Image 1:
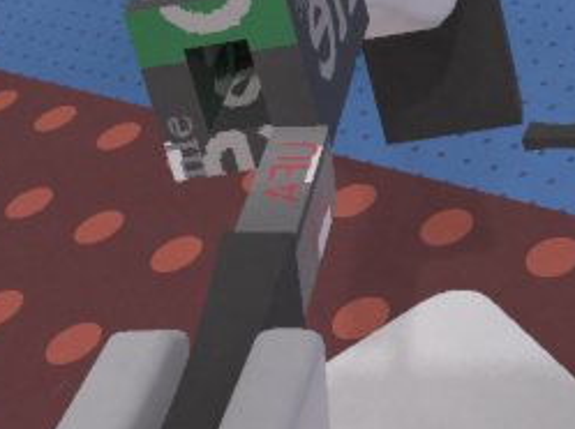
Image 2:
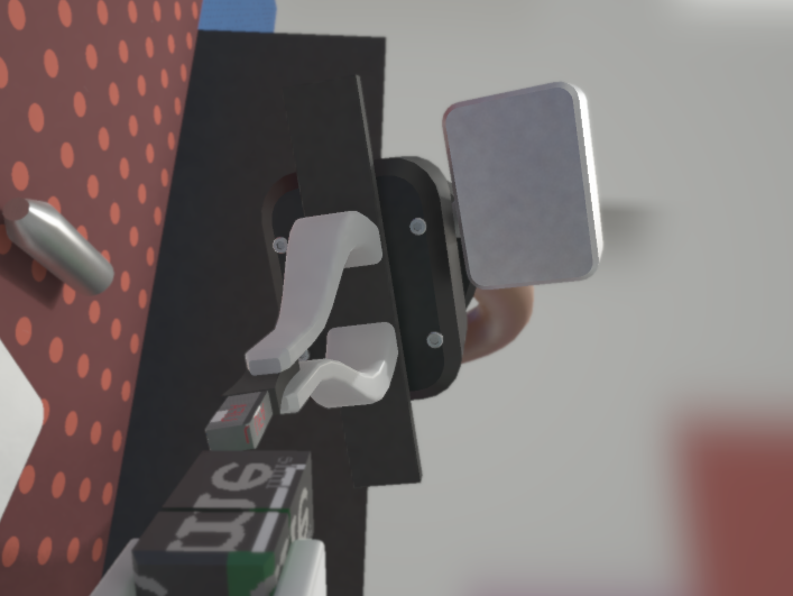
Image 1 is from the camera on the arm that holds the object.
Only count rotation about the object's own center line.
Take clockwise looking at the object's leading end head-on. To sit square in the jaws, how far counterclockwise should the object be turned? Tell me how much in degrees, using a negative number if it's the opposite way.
-0.1
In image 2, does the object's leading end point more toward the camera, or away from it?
Toward
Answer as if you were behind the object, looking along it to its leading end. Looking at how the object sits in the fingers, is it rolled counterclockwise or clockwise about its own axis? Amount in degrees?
Clockwise, 0.1°
